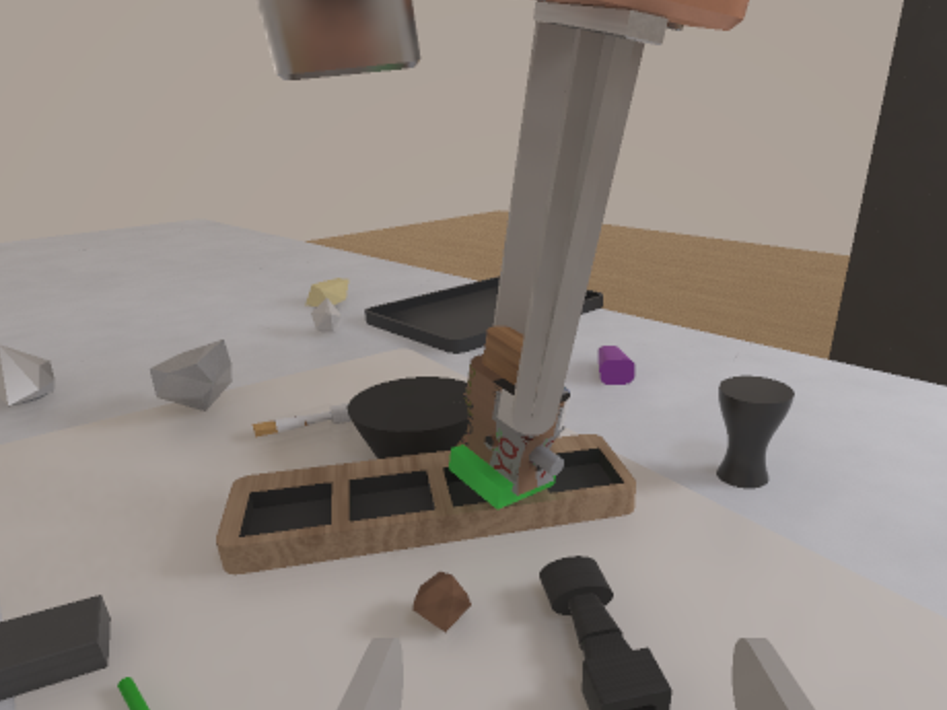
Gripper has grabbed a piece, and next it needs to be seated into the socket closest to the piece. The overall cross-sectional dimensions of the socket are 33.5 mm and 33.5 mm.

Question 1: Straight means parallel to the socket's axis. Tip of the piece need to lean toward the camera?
Yes
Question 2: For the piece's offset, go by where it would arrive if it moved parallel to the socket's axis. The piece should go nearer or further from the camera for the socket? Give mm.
Further, 5 mm.
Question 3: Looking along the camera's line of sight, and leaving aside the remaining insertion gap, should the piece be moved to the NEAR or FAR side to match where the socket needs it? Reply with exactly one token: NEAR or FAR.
FAR
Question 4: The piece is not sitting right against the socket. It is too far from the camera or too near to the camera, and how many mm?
Too near to the camera, by 5 mm.
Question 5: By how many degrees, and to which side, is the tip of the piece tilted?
10.0° to the left
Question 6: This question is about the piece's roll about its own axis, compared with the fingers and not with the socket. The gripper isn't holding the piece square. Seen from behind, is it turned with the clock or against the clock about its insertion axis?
It's turned against the clock.
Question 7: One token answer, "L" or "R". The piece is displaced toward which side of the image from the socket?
R
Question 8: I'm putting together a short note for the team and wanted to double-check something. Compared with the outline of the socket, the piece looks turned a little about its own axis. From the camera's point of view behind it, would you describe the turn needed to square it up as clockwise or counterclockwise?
Clockwise
